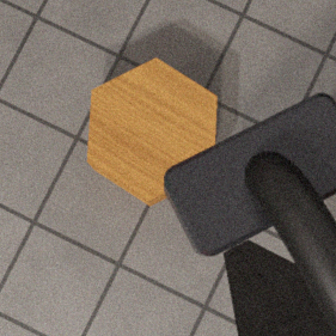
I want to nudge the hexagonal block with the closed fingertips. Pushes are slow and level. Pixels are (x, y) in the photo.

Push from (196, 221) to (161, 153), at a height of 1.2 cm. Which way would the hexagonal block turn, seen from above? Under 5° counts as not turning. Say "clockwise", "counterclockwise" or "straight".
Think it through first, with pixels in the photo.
In the photo, it goes mostly up.
The center of mass is at (153, 134).
The push's line passes through the center of mass.
Pushing up, through the center of mass, slides it with almost no turn.
Answer: straight
